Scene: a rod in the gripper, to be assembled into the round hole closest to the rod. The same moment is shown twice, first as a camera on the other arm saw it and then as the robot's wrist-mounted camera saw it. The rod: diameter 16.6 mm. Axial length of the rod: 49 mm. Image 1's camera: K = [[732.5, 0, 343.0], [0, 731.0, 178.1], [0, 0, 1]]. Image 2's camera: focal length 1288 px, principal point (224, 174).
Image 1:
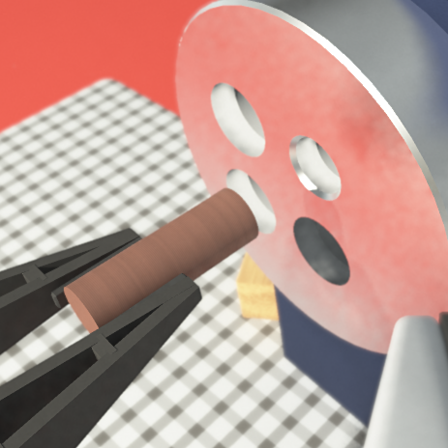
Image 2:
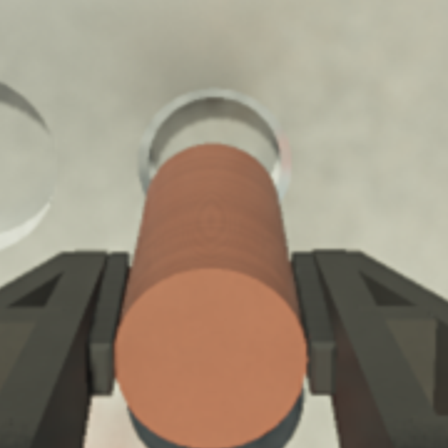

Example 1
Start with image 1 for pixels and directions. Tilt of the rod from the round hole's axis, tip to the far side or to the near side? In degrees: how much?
0.2° to the near side
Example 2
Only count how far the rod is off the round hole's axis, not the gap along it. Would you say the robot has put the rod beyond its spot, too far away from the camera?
No
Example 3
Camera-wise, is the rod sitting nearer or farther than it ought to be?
nearer
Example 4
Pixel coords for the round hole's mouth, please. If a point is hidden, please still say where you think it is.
(314, 168)
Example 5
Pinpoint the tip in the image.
(239, 213)
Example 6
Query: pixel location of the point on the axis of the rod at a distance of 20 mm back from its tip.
(180, 252)
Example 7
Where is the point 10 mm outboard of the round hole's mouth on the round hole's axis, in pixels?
(289, 184)
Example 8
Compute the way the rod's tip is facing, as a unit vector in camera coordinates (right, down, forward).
[0.70, -0.48, 0.52]
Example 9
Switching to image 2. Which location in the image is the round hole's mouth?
(214, 164)
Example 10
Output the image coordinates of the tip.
(212, 209)
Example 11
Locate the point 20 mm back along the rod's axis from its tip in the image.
(211, 259)
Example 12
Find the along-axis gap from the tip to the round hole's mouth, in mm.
28.5
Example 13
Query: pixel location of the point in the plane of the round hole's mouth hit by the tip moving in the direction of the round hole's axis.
(212, 156)
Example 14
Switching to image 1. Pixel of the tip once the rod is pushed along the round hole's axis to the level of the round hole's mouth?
(313, 164)
